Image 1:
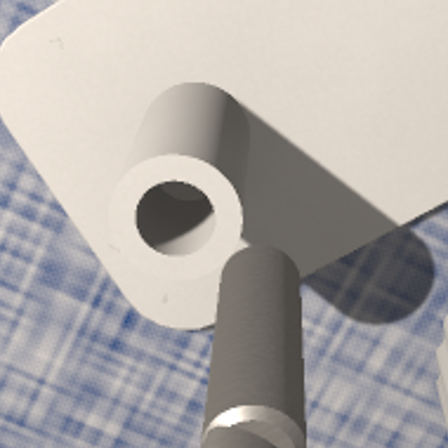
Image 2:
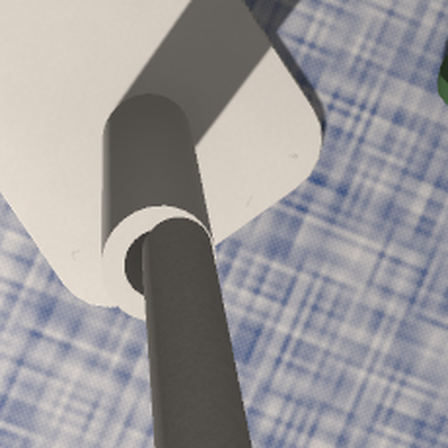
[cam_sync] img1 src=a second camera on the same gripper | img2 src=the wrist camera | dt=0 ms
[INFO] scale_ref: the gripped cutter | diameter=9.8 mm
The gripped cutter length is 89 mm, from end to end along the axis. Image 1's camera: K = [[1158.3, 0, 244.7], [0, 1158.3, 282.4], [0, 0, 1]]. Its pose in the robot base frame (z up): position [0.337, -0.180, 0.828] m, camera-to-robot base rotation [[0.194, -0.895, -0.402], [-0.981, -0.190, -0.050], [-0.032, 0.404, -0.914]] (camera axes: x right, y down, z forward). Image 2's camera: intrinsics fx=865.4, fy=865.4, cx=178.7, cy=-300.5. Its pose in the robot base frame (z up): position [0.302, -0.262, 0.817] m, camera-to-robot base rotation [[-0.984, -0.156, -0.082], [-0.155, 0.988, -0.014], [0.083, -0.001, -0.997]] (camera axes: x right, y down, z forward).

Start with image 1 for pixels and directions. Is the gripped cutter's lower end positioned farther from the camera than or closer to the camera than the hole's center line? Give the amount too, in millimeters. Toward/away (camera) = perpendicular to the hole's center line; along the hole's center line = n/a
Farther, 0.3 mm
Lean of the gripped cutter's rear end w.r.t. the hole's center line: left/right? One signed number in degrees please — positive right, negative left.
0.2
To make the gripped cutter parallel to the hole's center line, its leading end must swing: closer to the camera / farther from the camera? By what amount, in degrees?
Farther, 0.1 degrees
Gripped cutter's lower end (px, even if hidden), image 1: [260, 278]
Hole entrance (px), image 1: [175, 219]
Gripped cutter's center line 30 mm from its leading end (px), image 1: [255, 401]
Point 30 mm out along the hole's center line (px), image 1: [151, 315]
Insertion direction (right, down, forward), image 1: [0.03, -0.40, 0.91]
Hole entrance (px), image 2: [158, 263]
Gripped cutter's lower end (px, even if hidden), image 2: [176, 248]
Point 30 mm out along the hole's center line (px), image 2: [173, 423]
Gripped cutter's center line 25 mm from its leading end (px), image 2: [195, 390]
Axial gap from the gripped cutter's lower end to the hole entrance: 15.0 mm
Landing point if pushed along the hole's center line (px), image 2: [168, 187]
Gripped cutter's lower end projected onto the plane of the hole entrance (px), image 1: [262, 234]
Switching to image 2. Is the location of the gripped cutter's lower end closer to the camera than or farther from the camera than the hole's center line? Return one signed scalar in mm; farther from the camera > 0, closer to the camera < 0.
-11.6
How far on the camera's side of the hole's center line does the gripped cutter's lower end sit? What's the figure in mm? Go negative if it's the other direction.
11.6
